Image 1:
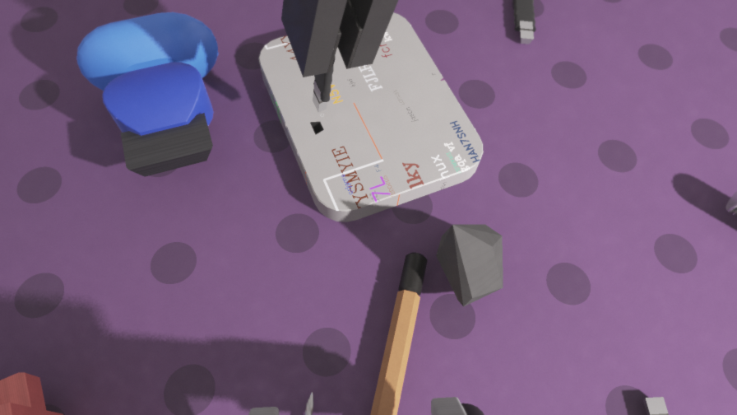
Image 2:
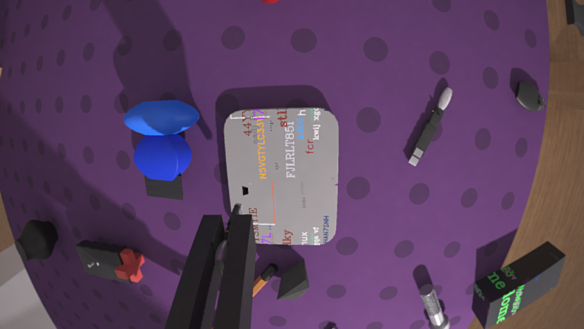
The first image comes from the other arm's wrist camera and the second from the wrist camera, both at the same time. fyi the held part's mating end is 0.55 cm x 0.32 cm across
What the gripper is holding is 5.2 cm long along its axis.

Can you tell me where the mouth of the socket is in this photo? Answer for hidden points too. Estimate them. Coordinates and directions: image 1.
(317, 127)

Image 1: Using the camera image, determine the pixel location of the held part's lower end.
(319, 106)

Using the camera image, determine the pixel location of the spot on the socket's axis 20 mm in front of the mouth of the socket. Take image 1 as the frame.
(314, 90)

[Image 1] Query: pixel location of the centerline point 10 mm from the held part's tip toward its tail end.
(322, 84)

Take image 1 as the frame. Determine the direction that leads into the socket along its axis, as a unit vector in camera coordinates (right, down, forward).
[-0.04, 0.46, 0.89]

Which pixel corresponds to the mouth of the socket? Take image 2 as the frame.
(245, 190)

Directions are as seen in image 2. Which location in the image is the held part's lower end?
(239, 207)

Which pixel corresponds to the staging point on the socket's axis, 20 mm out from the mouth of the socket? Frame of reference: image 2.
(235, 204)

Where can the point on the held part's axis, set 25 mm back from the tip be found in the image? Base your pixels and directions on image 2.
(231, 229)

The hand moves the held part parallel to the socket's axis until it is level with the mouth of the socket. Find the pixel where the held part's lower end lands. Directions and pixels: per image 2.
(246, 196)

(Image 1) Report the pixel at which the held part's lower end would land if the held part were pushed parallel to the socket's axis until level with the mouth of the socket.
(321, 134)

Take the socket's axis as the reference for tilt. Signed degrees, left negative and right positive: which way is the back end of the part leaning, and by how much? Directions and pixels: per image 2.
+7°

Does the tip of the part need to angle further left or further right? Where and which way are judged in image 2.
Further right

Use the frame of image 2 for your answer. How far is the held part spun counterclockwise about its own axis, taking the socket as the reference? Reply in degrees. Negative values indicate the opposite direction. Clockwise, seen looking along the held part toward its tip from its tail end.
1

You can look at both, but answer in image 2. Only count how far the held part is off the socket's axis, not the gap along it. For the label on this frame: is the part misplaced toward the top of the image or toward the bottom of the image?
Bottom

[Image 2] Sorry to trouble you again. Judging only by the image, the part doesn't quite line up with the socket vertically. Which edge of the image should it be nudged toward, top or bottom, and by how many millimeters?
Top, 3 mm
